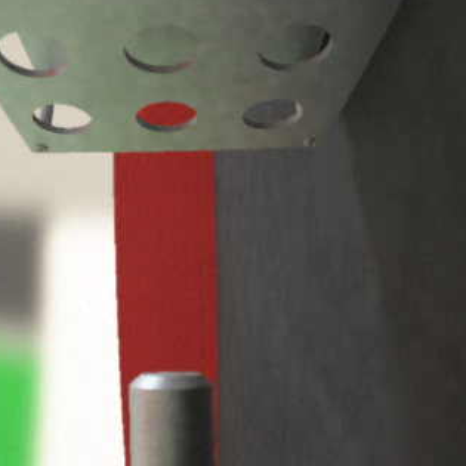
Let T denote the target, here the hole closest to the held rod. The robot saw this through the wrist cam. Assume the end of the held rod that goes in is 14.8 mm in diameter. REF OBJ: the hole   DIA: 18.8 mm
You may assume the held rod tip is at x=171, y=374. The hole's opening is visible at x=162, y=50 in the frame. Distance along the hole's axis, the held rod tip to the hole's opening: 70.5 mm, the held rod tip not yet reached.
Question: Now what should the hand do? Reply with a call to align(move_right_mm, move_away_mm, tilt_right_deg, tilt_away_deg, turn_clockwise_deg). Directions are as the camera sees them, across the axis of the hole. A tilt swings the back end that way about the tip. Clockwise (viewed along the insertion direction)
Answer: align(-0.9, 0.0, 0, 0, 0)
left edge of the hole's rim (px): x=123, y=51
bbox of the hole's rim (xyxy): [123, 24, 202, 73]
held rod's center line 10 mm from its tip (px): x=172, y=426
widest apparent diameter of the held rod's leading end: 61 px
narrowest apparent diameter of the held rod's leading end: 5 px
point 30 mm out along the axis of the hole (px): x=163, y=168
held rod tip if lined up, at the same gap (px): x=166, y=374
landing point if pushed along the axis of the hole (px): x=166, y=50
